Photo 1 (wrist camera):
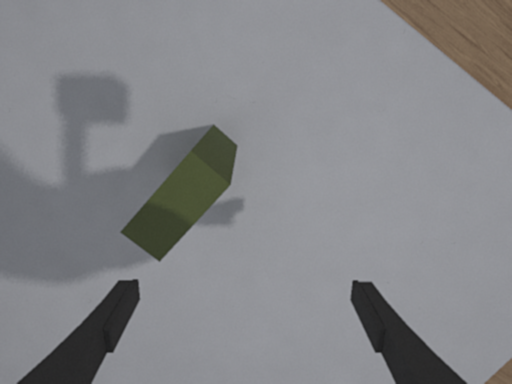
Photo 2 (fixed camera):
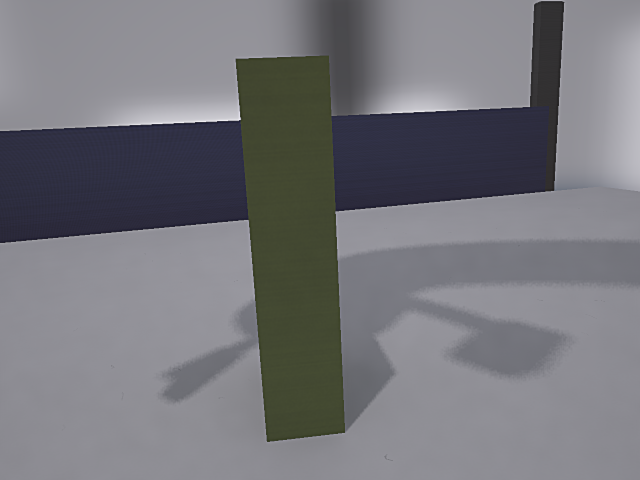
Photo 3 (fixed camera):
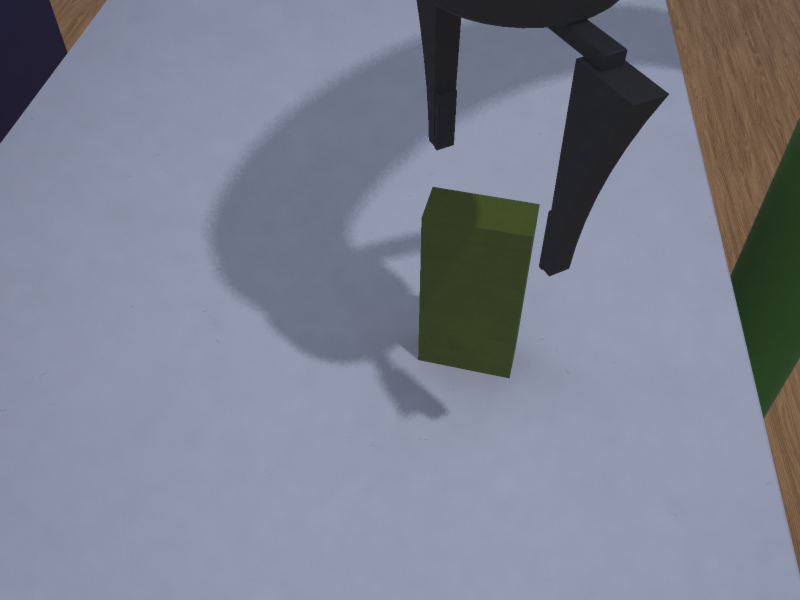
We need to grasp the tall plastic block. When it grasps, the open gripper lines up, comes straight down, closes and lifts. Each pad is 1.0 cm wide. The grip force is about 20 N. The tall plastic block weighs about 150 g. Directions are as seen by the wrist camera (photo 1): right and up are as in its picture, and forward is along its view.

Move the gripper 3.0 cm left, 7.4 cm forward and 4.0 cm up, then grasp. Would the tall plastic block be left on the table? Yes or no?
No

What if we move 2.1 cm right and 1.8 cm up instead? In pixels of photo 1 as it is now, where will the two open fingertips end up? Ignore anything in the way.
(191, 244) and (401, 246)

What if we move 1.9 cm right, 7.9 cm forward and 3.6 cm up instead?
(210, 197) and (346, 199)
